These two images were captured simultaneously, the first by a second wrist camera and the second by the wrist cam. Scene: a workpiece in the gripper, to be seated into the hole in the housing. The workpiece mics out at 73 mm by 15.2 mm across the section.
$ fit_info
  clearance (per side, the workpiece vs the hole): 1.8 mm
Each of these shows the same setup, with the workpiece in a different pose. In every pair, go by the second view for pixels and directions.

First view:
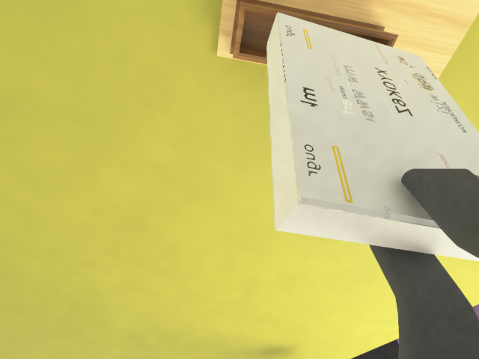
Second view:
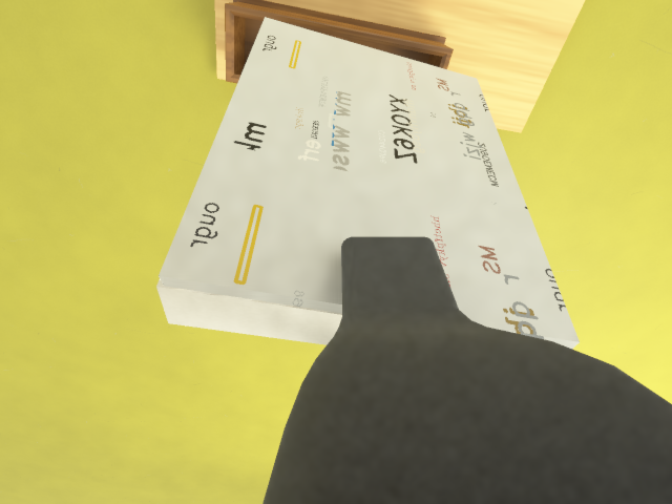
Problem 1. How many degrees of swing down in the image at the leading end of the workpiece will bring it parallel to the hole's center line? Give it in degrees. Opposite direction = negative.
16.3
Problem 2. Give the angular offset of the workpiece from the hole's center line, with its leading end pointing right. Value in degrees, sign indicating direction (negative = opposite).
2.5
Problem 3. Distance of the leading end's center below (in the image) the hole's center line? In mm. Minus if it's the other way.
-1
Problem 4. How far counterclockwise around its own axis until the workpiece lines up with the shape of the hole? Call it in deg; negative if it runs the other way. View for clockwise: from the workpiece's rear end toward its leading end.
4.7
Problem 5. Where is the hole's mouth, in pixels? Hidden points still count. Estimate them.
(336, 65)
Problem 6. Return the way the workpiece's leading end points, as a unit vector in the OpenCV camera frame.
[0.04, -0.80, 0.60]
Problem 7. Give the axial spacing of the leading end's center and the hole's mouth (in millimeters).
12

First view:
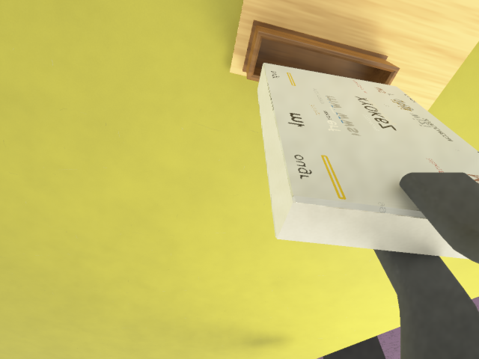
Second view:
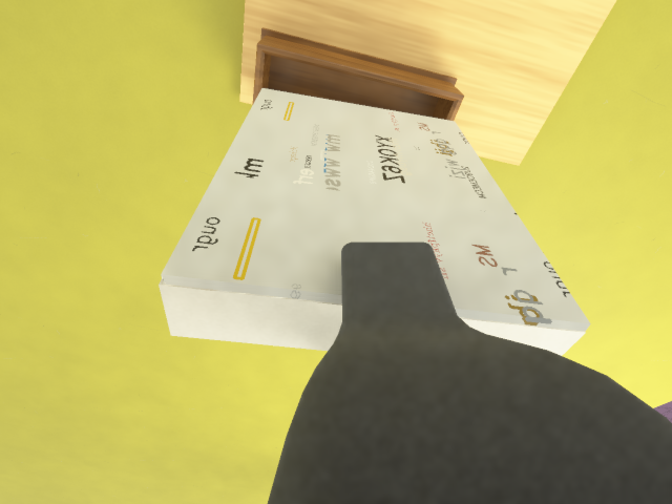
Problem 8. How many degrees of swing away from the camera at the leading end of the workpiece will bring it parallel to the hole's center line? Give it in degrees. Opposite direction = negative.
2.3
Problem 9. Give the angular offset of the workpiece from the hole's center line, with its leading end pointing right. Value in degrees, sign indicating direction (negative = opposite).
0.6
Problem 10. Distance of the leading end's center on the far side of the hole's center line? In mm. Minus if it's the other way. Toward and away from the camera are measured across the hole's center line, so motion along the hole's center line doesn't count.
4
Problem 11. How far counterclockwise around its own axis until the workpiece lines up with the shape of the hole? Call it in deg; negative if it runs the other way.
-3.4
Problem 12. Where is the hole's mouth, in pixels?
(356, 103)
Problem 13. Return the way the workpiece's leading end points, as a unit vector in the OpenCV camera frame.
[0.00, -0.66, 0.76]
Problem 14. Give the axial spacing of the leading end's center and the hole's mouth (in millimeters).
11

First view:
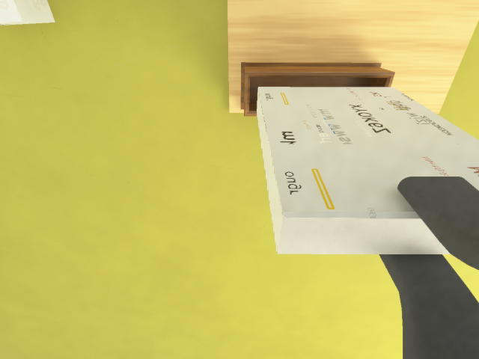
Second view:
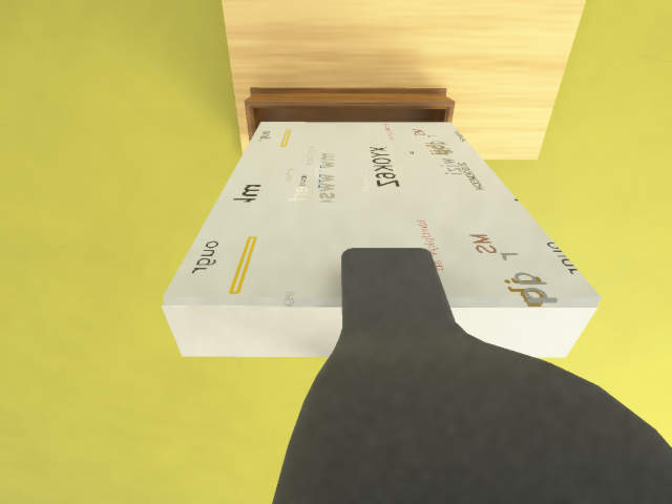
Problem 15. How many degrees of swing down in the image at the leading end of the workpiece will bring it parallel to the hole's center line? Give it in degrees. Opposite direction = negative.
5.4
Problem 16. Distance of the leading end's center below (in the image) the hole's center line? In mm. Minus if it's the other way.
2
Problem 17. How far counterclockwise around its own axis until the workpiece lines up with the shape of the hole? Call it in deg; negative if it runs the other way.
0.0
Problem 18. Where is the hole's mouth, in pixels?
(349, 133)
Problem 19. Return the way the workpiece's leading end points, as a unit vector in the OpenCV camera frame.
[0.00, -0.60, 0.80]
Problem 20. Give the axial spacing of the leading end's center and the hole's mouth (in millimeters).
4
